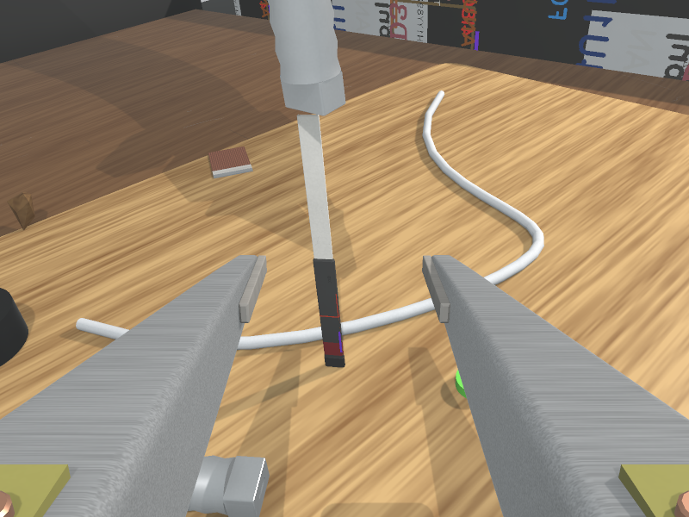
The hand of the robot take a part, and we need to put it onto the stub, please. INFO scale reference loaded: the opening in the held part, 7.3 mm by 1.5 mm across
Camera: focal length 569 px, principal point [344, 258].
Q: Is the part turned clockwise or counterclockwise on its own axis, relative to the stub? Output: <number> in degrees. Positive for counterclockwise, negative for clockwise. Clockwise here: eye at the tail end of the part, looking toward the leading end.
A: -30
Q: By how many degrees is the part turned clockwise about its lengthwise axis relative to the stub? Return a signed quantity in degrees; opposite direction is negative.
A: +30
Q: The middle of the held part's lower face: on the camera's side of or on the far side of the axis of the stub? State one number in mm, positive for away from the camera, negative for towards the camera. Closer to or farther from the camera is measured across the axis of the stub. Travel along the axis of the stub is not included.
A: -2
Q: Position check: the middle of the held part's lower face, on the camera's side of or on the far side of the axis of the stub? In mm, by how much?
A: 2 mm to the camera's side
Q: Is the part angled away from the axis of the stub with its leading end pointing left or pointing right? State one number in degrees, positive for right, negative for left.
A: +3
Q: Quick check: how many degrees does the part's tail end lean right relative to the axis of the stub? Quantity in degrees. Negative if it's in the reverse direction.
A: -3
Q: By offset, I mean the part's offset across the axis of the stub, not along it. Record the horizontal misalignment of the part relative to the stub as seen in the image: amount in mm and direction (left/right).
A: 3 mm right
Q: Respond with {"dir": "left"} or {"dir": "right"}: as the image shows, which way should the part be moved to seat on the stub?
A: {"dir": "left"}
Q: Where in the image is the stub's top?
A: [307, 114]
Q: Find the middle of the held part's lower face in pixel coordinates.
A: [315, 105]
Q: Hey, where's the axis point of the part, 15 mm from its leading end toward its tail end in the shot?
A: [307, 55]
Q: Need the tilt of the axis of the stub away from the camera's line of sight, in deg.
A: 69
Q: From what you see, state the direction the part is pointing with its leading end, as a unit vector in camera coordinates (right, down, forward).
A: [0.12, 0.79, 0.60]
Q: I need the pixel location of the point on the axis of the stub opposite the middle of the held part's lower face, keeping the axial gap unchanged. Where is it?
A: [306, 103]
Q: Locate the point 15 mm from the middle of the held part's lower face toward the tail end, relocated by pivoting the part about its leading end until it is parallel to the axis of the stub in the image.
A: [310, 54]
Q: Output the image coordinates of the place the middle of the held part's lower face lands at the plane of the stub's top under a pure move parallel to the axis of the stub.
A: [316, 116]
